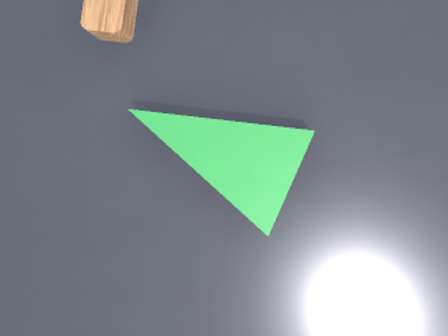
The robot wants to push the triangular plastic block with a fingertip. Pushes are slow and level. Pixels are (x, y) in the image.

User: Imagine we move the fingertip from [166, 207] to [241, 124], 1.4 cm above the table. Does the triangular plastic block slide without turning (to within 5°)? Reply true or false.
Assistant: false
